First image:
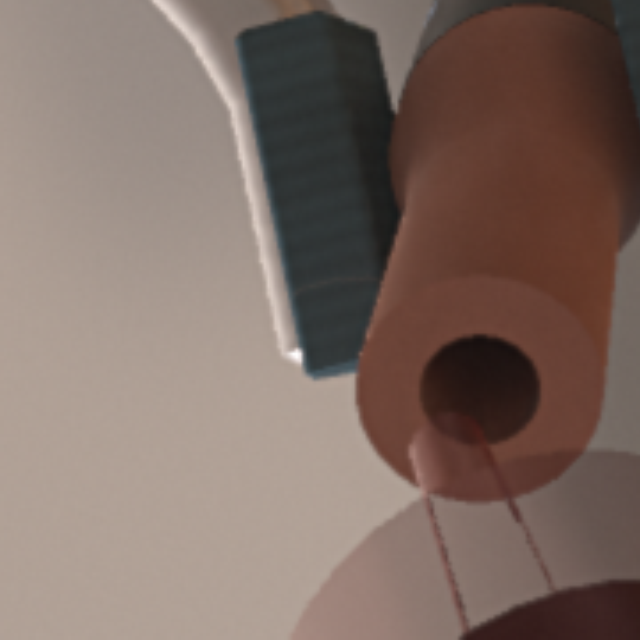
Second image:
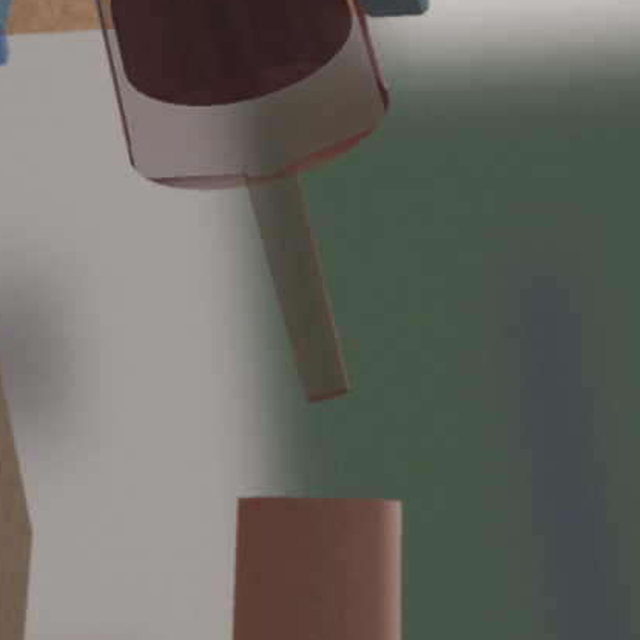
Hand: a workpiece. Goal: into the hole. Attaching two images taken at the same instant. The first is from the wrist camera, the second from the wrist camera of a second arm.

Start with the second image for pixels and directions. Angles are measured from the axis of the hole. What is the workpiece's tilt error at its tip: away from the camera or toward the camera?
The tip is off by 4° toward the camera.

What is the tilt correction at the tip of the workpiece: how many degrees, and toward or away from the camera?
4° away from the camera

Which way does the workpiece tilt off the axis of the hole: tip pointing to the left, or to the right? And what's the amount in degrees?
right, 15°

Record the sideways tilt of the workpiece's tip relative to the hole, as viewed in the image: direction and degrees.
Right, 15°

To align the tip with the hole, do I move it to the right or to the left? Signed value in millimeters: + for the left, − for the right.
+0.5

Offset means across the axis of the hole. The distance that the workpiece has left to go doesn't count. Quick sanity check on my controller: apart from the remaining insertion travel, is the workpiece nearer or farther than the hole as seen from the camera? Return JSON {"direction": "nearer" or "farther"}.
{"direction": "nearer"}
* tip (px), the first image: (447, 447)
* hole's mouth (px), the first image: (480, 390)
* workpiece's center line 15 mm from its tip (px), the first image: (505, 600)
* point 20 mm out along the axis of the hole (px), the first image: (440, 594)
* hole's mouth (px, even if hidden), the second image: (319, 500)
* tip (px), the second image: (327, 395)
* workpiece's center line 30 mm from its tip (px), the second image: (245, 71)
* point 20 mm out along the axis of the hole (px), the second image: (324, 259)
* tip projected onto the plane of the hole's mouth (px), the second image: (325, 499)
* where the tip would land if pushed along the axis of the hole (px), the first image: (463, 371)
